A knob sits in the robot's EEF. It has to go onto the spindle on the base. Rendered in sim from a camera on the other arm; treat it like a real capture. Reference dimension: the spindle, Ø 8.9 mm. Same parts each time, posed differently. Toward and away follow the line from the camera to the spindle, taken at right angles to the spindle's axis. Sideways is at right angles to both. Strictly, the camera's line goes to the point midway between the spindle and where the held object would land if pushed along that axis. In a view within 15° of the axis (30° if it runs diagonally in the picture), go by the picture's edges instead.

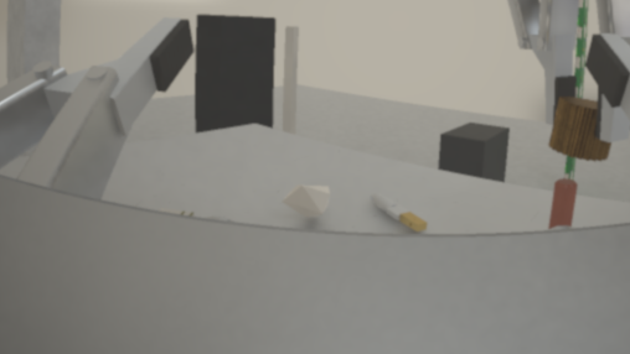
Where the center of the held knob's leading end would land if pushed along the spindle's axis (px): (574, 179)
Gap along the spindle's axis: 11.4 mm

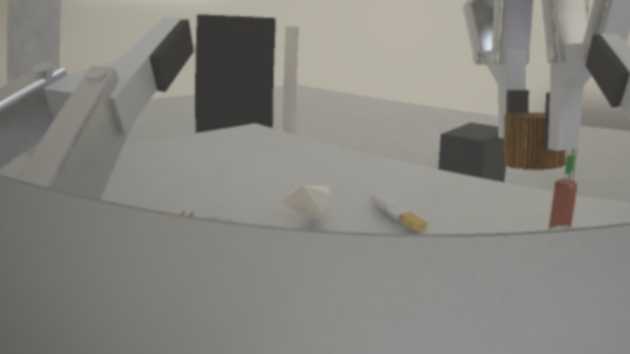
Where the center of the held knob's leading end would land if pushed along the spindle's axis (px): (532, 179)
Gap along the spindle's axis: 6.1 mm

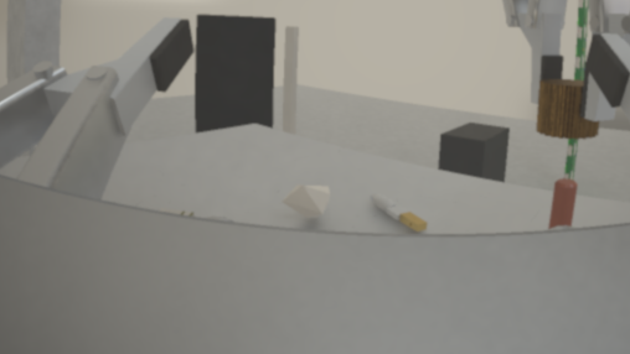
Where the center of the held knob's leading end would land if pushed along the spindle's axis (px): (561, 180)
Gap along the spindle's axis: 19.0 mm

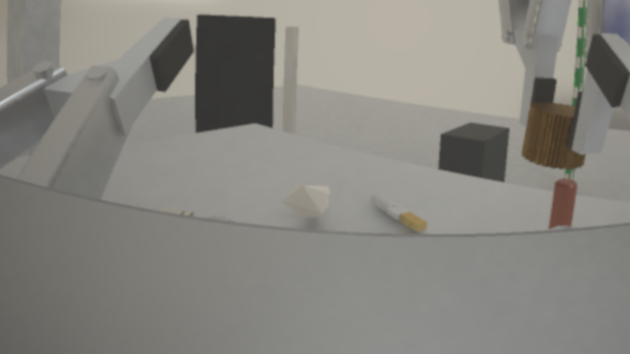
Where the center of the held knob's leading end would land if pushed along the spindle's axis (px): (549, 184)
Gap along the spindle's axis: 9.8 mm

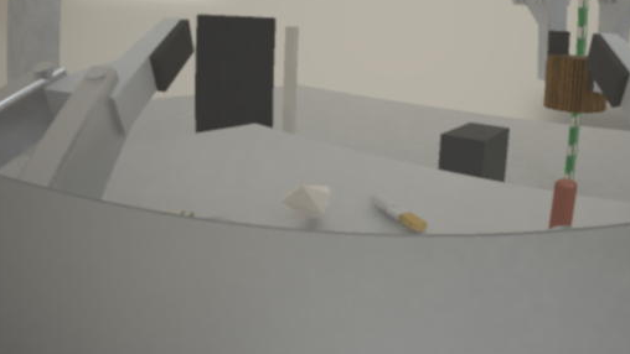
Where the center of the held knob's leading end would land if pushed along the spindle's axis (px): (566, 181)
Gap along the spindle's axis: 28.5 mm
